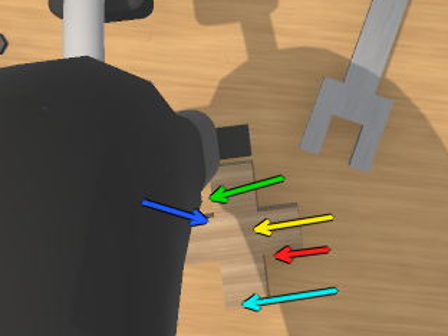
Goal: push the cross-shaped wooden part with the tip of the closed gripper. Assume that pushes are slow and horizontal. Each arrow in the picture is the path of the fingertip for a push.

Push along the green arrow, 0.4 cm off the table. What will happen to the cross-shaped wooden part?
It slides, and turns counterclockwise by about 40° (seen from above).
